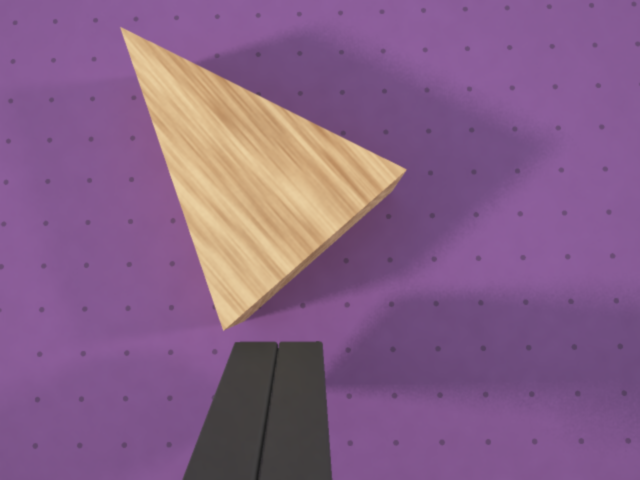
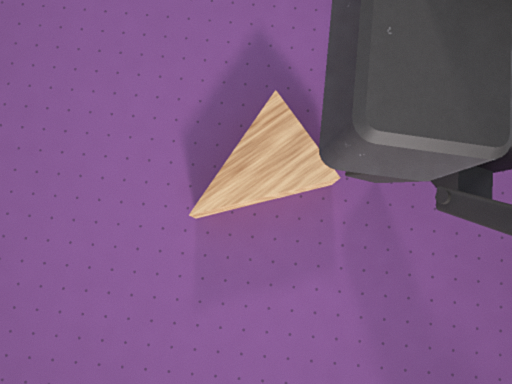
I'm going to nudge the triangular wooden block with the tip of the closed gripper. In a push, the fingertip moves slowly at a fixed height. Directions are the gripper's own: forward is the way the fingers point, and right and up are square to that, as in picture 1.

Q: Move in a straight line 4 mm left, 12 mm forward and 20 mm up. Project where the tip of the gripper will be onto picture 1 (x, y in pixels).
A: (262, 261)

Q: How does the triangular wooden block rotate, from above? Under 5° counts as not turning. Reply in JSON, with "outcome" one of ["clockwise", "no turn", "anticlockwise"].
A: {"outcome": "clockwise"}

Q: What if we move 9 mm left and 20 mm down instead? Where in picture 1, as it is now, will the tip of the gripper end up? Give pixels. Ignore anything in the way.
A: (245, 449)

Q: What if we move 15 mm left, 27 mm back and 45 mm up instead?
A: (75, 233)
